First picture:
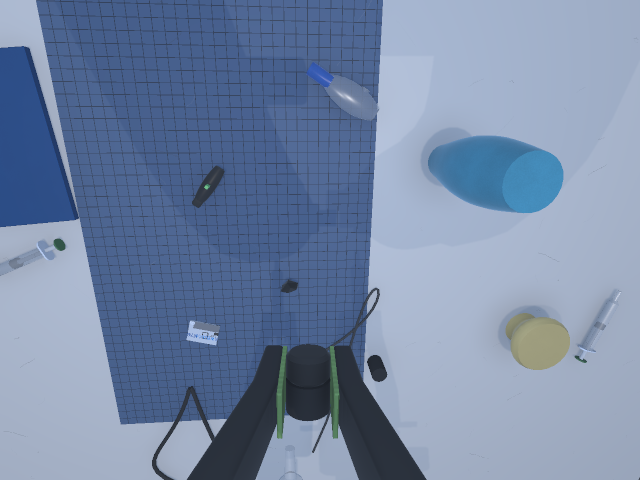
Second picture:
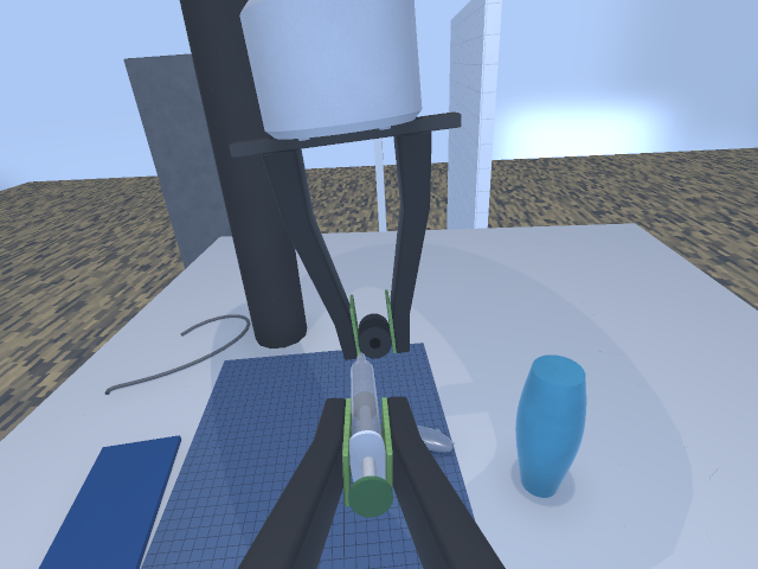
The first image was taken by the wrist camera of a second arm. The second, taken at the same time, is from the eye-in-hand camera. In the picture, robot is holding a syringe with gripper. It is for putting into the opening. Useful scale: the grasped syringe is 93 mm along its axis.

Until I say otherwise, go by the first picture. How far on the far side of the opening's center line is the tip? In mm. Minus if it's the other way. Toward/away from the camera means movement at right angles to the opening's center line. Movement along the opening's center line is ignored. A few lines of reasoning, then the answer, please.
The first picture: tip at [289, 448], opening at [307, 408]
The second picture: tip at [361, 356], opening at [375, 343]
Let g be the gap along the axis, d the offset away from the first picture's camera, and s the offset to the right in the first picture
s ≈ -7.3 mm
In the first picture it looks 14.4 mm out along the axis: 0.86 g - 0.51 d - 0.01 s = 14.4
In the second picture it looks 5.8 mm out along the axis: 0.39 g + 0.92 d - 0.03 s = 5.8
Solving: g = 16.2 mm, d = -0.8 mm
So: -0.8

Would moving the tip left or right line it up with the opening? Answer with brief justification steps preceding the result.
Tip at [289, 448], opening at [307, 408]
Gap along the axis ≈ 16.2 mm
Pushed straight in, it lands at [289, 410]
Its miss has a component of 18.1 px left
Scale that way ≈ 2.48 px/mm
Offset = 18.1 / 2.48 = 7.3 mm
So: right

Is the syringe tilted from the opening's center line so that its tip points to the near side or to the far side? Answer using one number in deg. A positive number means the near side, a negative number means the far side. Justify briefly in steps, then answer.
Tip at [289, 448]
10 mm back along its center line: [290, 471]
If it were straight, that would be at [289, 471]
The difference has a component of 0.1 px to the far side
At about 1.81 px/mm, that's 0.1 / 1.81 = 0.1 mm
Its rear end leans asin(0.1 / 10) = 1° that way, so its tip points to the near side
So: 1
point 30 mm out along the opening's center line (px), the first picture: [307, 478]
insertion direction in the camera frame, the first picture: [0.01, -1.00, -0.08]
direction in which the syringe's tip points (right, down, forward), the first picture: [-0.02, -1.00, -0.08]
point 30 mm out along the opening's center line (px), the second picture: [377, 368]
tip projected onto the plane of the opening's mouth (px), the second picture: [361, 343]

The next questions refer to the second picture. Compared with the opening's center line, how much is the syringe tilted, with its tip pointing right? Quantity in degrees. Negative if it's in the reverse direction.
-2

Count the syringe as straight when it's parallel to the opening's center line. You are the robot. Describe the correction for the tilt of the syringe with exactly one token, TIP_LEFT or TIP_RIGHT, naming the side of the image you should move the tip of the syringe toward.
TIP_RIGHT
